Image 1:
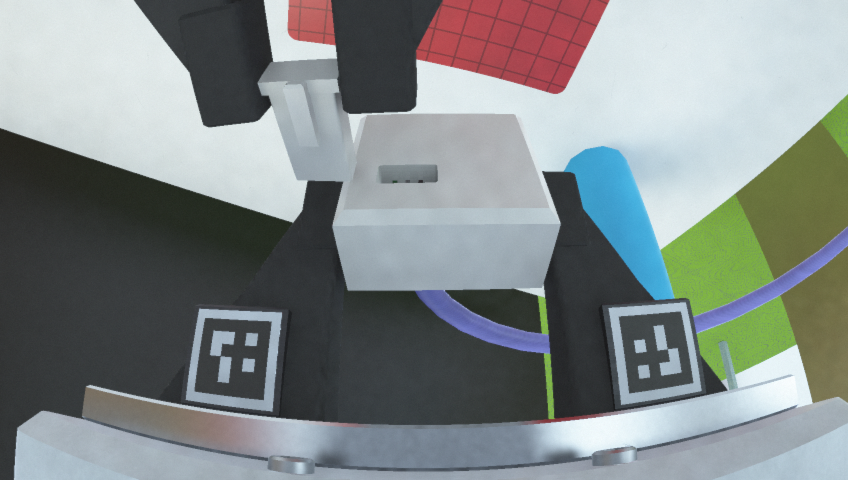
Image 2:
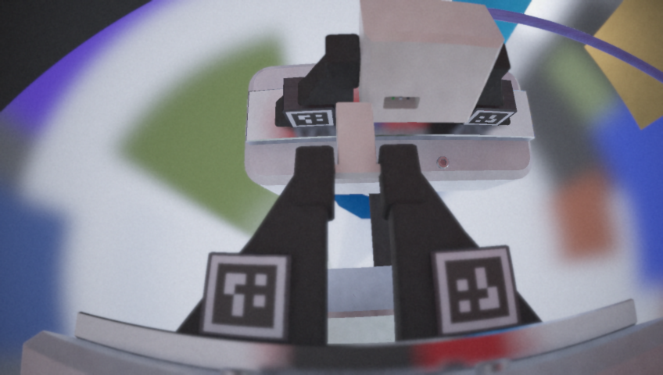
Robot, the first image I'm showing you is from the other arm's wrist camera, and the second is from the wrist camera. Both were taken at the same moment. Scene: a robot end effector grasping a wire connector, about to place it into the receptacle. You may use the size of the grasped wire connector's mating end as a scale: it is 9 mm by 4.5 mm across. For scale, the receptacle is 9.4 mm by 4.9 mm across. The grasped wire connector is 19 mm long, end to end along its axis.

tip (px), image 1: (326, 171)
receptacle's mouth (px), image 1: (407, 173)
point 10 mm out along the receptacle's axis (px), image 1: (404, 115)
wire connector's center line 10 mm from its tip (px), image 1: (314, 121)
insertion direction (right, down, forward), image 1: [0.02, 0.71, 0.71]
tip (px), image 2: (353, 106)
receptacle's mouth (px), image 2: (401, 102)
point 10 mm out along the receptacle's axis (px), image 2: (406, 134)
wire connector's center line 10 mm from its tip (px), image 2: (355, 141)
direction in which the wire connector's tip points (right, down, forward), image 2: [-0.02, -0.97, 0.25]
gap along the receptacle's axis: 1 mm
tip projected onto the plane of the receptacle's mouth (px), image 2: (353, 103)
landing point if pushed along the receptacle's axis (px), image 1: (327, 176)
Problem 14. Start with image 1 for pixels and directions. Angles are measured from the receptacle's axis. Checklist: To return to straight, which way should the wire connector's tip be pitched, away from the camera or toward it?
The tip should be pitched 11° toward the camera.
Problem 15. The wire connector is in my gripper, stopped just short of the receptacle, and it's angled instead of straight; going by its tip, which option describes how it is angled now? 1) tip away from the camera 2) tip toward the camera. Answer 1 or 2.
1
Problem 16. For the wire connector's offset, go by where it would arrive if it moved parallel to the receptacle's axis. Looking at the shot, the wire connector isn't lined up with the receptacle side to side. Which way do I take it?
Right
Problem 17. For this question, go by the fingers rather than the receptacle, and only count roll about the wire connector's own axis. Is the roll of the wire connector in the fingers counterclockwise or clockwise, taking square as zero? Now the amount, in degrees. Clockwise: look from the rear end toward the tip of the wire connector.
4° clockwise
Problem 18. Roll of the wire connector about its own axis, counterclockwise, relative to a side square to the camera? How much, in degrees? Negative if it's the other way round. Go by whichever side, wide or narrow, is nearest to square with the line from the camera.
-24
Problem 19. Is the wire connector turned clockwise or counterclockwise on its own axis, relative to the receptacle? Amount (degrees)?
4° clockwise
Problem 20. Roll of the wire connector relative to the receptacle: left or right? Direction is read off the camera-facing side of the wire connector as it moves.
left
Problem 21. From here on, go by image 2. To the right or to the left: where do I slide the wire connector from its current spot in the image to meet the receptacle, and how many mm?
To the right, 12 mm
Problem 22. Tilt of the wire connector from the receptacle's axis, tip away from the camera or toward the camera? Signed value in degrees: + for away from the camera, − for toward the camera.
-11
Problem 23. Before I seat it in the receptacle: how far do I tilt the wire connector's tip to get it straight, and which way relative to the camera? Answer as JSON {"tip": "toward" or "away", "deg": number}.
{"tip": "away", "deg": 11}
